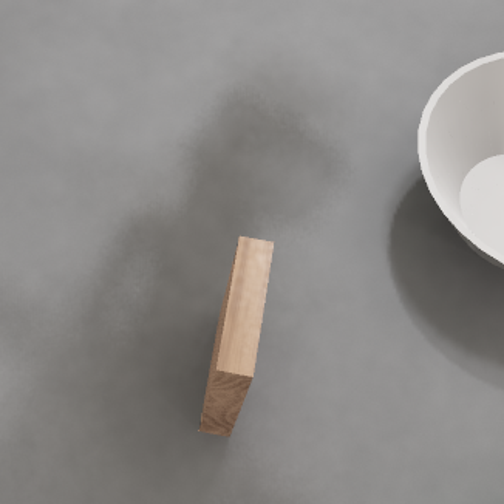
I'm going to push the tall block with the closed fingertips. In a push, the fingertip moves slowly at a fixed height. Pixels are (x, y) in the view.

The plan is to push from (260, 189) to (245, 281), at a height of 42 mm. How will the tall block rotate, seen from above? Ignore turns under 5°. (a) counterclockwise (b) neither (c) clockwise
b
